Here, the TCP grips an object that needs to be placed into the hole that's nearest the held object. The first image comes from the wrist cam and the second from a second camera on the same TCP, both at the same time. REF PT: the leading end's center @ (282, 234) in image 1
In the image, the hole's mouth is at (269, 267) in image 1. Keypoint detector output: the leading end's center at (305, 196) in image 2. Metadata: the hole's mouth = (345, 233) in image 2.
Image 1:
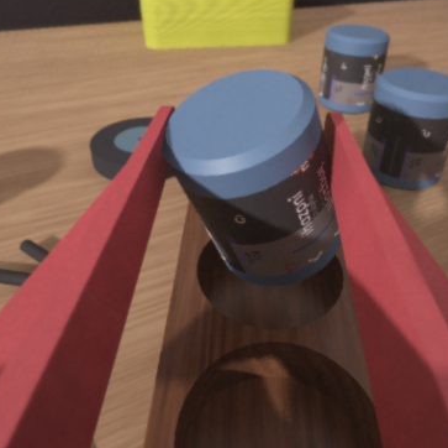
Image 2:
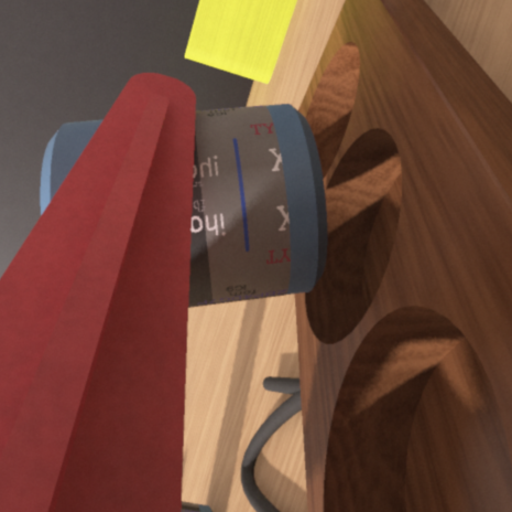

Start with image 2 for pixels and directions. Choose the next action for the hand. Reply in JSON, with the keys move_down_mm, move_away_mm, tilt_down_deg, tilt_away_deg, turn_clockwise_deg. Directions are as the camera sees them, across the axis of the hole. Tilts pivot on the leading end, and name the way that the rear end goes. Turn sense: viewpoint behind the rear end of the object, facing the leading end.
{"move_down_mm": 4.6, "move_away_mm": -1.1, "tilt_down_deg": -21, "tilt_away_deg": -4, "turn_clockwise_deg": 0}
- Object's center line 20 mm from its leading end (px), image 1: (262, 183)
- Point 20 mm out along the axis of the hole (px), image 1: (274, 209)
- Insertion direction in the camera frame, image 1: [-0.03, 0.85, 0.52]
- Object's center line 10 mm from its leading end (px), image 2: (252, 202)
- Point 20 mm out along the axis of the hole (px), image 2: (242, 205)
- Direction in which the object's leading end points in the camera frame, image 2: [0.99, -0.10, 0.11]
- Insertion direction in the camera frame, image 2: [0.95, 0.26, 0.18]
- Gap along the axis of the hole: 8.9 mm
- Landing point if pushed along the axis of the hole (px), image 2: (349, 208)
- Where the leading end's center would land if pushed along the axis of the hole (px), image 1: (280, 257)

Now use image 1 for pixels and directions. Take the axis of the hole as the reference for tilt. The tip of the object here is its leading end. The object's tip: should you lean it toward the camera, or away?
toward

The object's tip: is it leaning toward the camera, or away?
away
